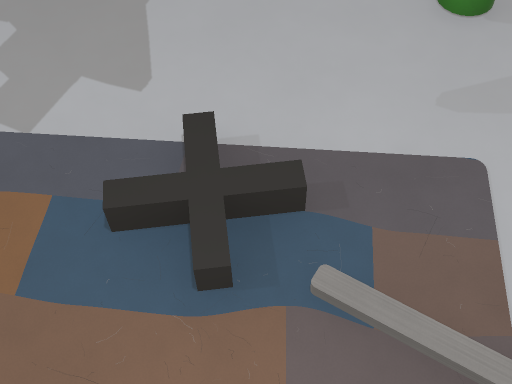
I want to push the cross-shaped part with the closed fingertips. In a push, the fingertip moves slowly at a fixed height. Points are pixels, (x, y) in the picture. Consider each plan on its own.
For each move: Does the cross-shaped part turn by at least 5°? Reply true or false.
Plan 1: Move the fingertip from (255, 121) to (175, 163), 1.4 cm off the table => true
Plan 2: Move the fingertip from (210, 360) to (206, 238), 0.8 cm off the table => false
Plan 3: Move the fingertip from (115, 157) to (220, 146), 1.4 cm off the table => true
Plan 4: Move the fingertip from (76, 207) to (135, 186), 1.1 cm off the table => true
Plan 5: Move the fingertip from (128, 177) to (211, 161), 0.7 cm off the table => true
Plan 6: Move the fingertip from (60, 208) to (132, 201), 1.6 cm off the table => false
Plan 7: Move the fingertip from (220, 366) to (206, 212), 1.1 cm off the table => false
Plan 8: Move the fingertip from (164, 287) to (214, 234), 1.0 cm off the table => true
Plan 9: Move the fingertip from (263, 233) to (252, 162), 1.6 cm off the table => true
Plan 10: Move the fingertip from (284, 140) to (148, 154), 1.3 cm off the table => true
